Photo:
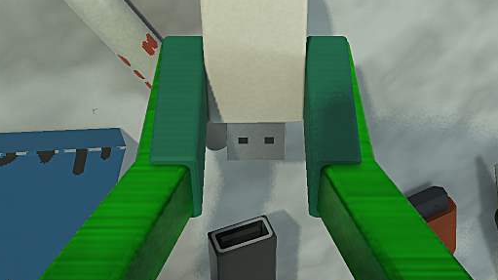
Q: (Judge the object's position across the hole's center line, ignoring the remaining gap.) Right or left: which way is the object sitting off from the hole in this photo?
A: right
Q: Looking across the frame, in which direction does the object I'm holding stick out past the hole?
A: To the right.
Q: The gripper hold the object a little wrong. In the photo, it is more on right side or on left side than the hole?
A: Right side
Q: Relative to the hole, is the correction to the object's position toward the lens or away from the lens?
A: Away from the lens
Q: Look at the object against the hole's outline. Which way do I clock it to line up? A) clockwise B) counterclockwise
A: B
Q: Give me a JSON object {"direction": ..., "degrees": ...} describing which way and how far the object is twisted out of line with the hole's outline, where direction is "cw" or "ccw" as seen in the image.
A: {"direction": "cw", "degrees": 21}
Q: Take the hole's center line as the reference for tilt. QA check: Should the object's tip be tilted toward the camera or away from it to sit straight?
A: The tip should be tilted 4° away from the camera.
